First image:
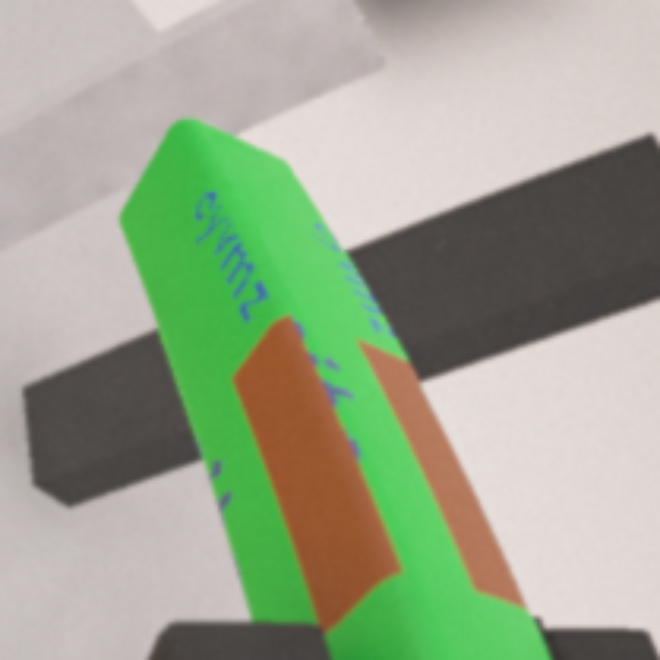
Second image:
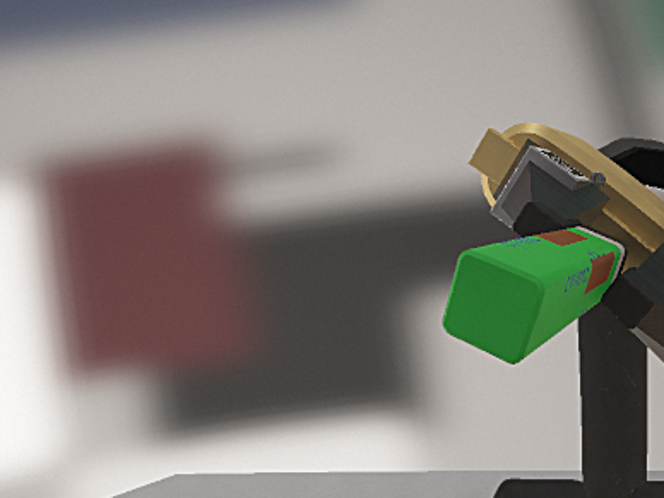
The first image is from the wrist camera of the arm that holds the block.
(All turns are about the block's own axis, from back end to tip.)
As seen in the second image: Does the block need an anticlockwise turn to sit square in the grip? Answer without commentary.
No
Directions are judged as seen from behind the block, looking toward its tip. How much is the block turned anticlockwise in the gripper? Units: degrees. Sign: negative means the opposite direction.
-17
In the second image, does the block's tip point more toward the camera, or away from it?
Toward
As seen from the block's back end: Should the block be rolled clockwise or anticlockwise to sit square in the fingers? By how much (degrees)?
17° anticlockwise
